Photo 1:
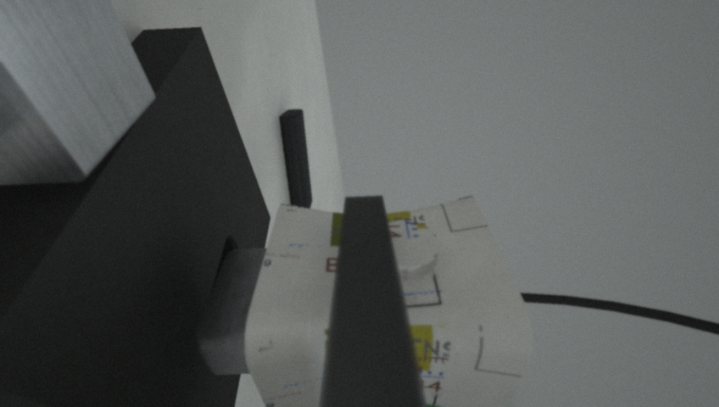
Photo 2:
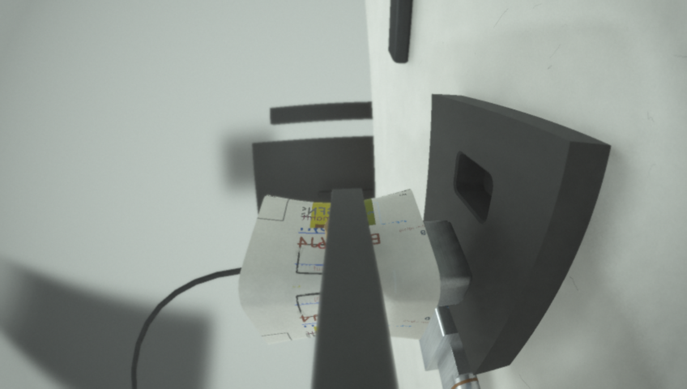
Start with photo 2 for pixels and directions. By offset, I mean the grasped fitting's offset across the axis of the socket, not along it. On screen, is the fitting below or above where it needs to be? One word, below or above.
below

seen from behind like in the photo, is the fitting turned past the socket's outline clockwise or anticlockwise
clockwise

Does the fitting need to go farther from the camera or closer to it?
Farther from the camera, by 3.6 mm.

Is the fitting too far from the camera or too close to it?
Too close to the camera, by 3.6 mm.
